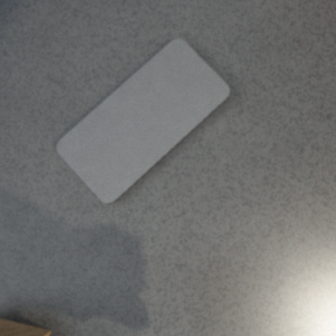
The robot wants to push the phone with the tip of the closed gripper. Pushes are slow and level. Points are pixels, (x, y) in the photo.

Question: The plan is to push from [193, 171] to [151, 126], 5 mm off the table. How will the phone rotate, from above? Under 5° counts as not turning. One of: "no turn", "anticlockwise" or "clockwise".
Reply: no turn
